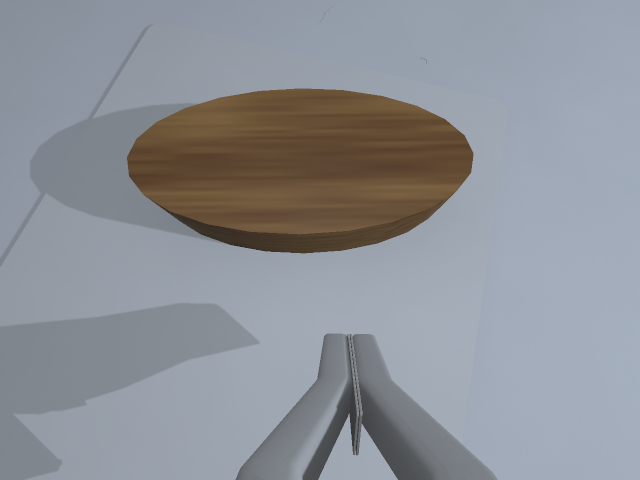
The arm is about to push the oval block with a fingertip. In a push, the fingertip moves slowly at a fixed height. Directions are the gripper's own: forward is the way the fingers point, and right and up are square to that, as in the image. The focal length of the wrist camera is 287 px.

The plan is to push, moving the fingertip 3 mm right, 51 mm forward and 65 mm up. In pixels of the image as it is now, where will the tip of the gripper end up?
[353, 147]

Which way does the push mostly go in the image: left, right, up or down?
up

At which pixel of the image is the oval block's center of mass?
[302, 174]

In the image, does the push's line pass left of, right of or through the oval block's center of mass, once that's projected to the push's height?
Right of it

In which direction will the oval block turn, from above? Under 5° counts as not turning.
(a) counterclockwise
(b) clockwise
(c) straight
a

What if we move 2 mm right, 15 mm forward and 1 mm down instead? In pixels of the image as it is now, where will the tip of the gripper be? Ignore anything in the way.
[350, 328]

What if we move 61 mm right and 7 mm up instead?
[528, 339]

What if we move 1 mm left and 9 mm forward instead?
[344, 335]

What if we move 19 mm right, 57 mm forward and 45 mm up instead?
[383, 191]
